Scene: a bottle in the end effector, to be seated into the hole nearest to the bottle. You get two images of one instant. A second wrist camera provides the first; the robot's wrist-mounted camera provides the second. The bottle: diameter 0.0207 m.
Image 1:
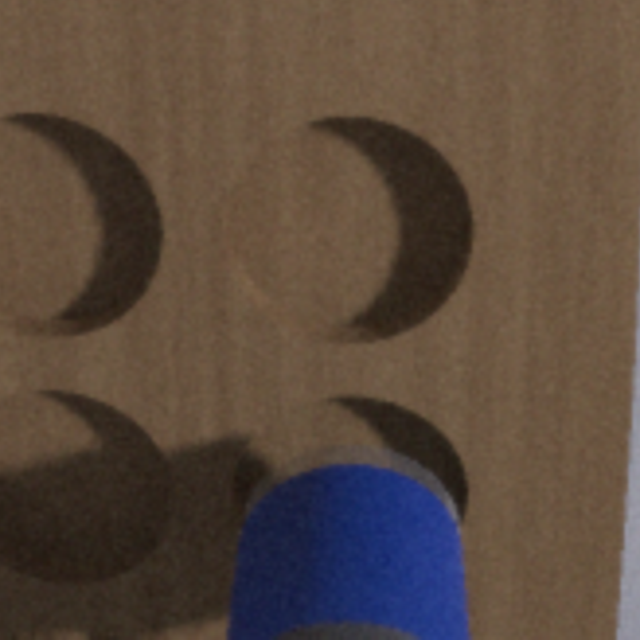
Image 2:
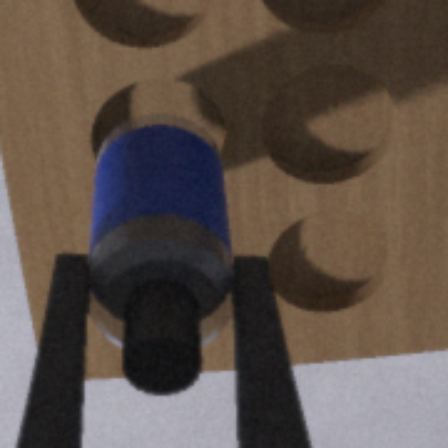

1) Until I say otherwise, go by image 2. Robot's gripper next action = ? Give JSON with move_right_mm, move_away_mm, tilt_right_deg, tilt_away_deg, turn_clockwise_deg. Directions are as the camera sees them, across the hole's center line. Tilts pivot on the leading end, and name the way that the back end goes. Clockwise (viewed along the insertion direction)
{"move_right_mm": 0.1, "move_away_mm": -0.6, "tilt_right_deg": 0, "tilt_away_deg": 0, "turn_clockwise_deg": 0}
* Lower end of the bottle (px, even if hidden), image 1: (350, 525)
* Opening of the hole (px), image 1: (350, 497)
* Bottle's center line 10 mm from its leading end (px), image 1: (349, 581)
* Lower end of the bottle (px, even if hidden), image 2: (159, 162)
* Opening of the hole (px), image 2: (159, 140)
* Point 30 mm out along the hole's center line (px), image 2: (161, 242)
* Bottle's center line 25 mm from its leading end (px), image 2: (160, 250)
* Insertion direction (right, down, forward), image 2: [0.01, -0.47, 0.88]
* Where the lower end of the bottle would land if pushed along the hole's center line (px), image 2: (158, 143)
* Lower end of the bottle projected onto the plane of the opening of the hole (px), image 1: (351, 492)

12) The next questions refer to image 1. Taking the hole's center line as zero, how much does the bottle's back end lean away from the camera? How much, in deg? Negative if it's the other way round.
0
